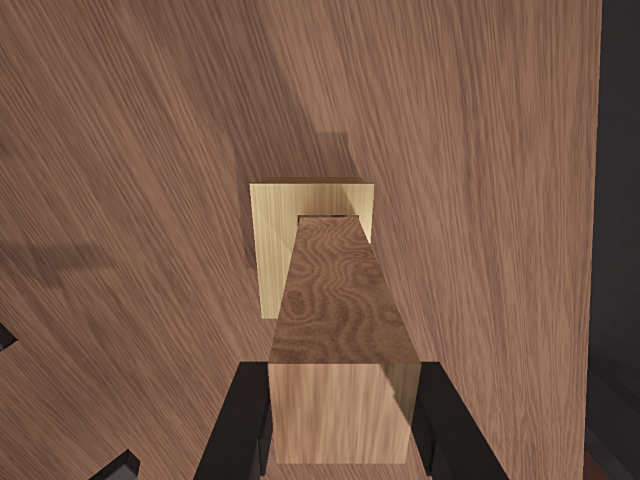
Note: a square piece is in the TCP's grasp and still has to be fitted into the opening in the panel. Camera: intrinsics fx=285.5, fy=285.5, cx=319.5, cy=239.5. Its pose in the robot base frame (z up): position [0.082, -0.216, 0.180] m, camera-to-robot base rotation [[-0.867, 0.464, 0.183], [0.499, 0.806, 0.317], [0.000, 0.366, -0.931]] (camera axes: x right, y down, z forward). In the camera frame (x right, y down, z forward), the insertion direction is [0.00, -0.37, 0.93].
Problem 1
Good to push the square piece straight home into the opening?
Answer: Yes. It's lined up and straight, so push it straight in.

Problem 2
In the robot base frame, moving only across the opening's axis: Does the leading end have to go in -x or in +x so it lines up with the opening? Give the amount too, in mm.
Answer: 1 mm +x

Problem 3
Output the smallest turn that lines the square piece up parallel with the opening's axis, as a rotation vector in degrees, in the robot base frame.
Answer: [0, 0, 0]

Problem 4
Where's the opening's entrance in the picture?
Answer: (327, 243)

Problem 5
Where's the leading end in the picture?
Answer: (328, 244)

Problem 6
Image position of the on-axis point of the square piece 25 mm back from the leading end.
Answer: (330, 260)

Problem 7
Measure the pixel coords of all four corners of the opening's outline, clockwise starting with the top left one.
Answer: (297, 214), (359, 214), (356, 270), (299, 270)

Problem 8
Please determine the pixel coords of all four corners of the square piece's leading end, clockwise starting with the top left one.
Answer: (300, 217), (358, 217), (355, 269), (301, 269)

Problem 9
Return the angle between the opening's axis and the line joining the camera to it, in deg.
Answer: 22

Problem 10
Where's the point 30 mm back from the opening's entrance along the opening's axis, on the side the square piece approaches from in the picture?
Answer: (329, 264)

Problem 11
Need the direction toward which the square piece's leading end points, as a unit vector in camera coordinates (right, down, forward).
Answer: [0.00, -0.36, 0.93]

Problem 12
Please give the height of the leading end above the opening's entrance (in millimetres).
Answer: 2

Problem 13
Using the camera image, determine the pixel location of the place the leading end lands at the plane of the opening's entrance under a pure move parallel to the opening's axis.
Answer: (328, 242)

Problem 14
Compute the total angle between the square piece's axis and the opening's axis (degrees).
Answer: 0
